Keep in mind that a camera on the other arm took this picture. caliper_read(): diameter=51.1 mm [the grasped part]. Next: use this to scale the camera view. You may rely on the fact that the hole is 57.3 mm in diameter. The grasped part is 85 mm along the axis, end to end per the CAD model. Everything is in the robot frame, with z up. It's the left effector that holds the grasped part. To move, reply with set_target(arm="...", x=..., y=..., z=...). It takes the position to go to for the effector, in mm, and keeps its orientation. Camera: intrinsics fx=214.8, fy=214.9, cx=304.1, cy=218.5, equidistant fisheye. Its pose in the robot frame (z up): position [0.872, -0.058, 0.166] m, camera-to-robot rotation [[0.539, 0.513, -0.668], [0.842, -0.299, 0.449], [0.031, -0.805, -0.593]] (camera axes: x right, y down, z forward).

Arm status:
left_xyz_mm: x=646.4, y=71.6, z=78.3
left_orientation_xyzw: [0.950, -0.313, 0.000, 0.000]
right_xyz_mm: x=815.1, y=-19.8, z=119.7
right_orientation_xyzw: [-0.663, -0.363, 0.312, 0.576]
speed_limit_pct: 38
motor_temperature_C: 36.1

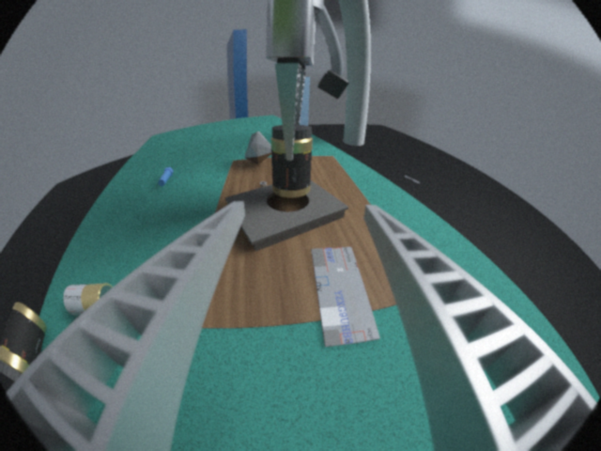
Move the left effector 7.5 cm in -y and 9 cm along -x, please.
set_target(arm="left", x=556.4, y=-3.4, z=78.3)
